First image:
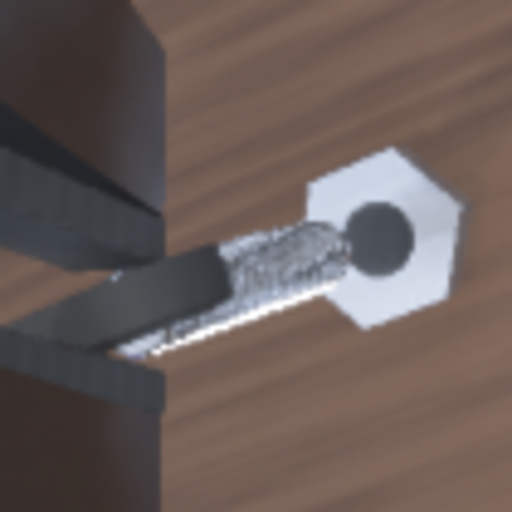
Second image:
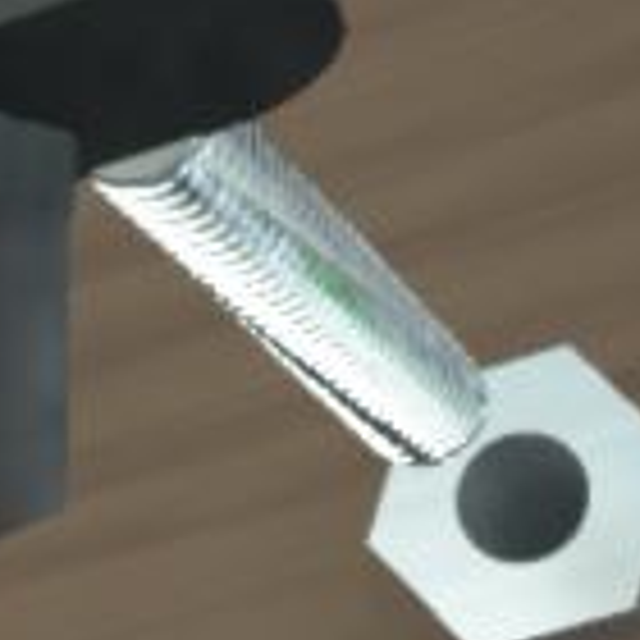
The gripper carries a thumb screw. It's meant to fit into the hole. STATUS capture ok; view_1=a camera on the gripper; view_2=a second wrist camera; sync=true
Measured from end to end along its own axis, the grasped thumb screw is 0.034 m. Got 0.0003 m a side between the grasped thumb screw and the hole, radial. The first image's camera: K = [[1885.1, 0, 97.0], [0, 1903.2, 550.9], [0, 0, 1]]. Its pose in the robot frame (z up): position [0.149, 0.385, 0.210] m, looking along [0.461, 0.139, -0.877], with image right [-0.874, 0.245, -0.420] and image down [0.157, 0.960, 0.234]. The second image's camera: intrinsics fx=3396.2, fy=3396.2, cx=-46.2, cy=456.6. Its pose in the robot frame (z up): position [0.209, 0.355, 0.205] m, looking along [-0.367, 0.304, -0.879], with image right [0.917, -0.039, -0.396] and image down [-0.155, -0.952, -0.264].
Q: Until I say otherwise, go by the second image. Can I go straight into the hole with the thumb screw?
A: Yes. It's lined up and straight, so push it straight in.
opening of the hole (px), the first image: (377, 239)
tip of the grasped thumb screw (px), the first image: (318, 255)
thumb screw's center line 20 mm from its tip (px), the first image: (182, 297)
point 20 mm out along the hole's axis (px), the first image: (266, 274)
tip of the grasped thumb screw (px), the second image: (428, 408)
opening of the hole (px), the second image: (521, 497)
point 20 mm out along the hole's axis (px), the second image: (347, 319)
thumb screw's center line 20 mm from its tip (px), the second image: (214, 191)
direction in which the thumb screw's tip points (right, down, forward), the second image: [0.40, 0.26, 0.88]
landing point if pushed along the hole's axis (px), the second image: (521, 502)
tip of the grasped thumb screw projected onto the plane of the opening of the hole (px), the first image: (377, 236)
